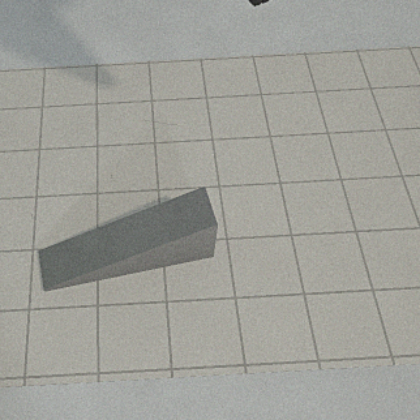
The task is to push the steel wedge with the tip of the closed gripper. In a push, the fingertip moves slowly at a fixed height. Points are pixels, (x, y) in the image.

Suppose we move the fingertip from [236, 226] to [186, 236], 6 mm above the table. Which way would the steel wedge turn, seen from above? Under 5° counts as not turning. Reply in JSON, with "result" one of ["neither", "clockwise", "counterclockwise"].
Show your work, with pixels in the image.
In the image, it goes mostly left.
The center of mass is at [148, 239]. Projected to the push's height, it's at [149, 245].
The push's line passes through the center of mass.
Pushing left, through the center of mass, slides it with almost no turn.
Answer: {"result": "neither"}
